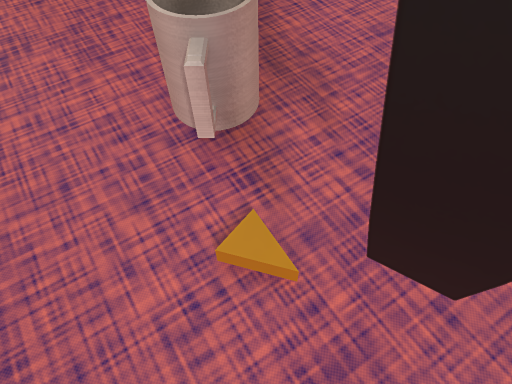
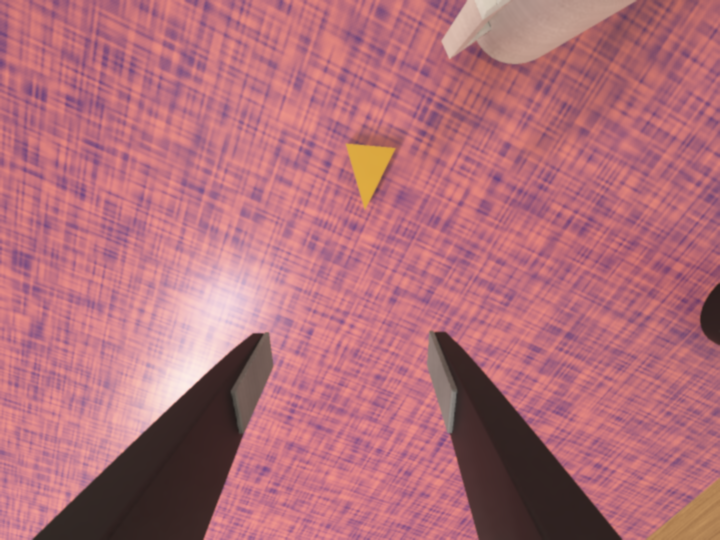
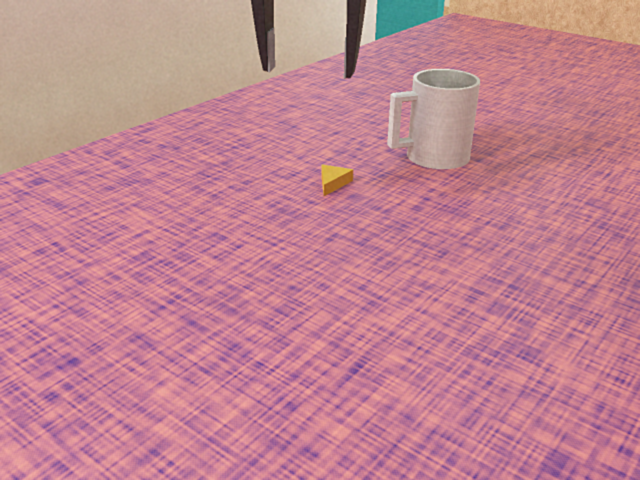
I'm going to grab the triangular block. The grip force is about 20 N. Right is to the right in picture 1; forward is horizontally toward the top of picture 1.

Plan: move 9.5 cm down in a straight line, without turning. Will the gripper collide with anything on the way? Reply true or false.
false
